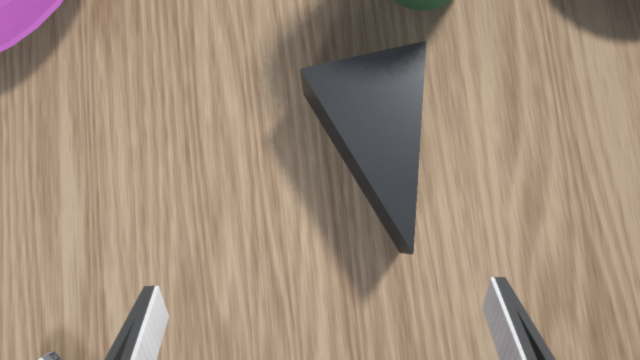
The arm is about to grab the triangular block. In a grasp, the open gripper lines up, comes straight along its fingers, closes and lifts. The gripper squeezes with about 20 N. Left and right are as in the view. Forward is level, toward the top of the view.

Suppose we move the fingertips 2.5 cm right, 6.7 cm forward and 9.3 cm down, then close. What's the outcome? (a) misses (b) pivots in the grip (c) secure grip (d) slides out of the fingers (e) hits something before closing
c
